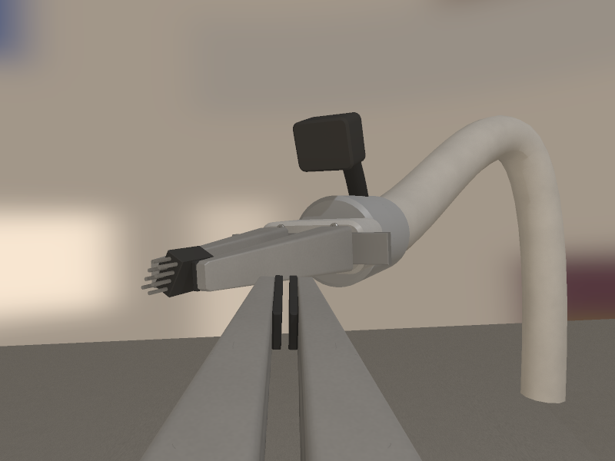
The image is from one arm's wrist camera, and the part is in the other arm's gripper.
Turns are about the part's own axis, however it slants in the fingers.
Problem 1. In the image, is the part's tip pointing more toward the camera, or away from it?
Toward

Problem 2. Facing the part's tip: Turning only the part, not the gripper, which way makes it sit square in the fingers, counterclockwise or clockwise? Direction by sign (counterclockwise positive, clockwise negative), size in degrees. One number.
31

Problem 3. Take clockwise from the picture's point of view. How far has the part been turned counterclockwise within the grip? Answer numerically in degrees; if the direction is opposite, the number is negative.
-31
